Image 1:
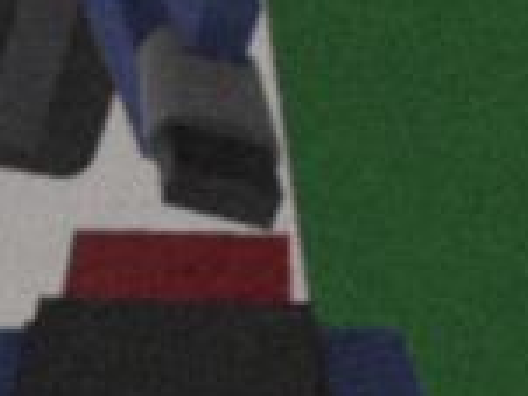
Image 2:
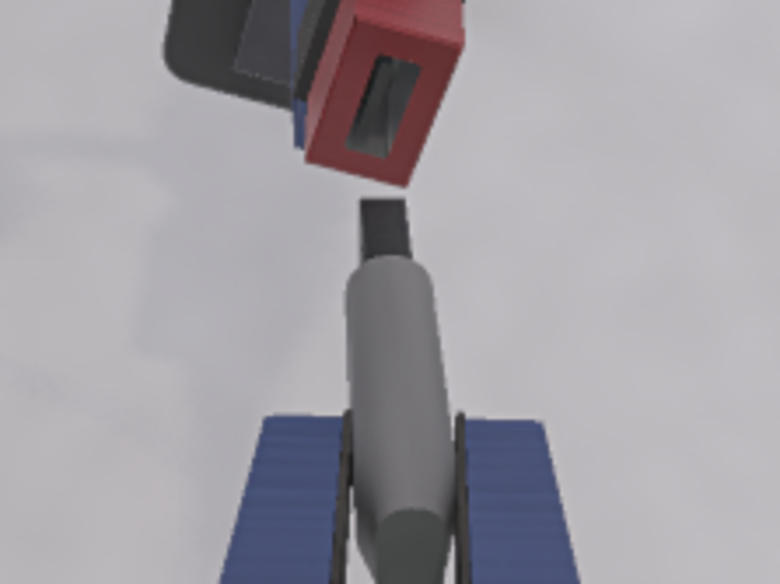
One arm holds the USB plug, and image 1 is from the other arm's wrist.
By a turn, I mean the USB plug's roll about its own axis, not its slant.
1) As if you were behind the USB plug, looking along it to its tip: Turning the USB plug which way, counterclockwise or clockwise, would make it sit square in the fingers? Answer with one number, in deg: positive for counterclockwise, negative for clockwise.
0

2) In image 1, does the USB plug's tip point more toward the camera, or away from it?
toward

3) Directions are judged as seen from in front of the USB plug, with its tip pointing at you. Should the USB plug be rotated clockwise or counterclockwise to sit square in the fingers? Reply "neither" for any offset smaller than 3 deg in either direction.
neither
